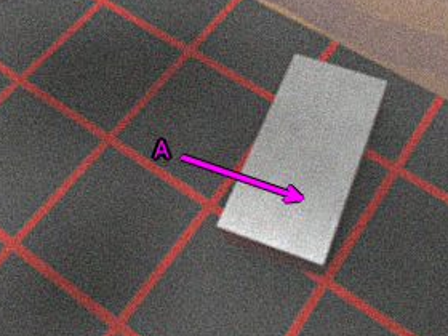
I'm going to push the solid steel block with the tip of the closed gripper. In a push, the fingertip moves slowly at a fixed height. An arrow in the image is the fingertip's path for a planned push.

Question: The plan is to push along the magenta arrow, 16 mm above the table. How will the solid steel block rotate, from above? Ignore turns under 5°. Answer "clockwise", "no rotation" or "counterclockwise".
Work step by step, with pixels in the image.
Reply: The push goes from (183, 157) to (300, 198).
In the image, it goes mostly right.
The center of mass is at (307, 160). Projected to the push's height, it's at (307, 154).
The push's line passes below the center of mass.
Pushing right, below the center of mass, turns it counterclockwise.
Answer: counterclockwise
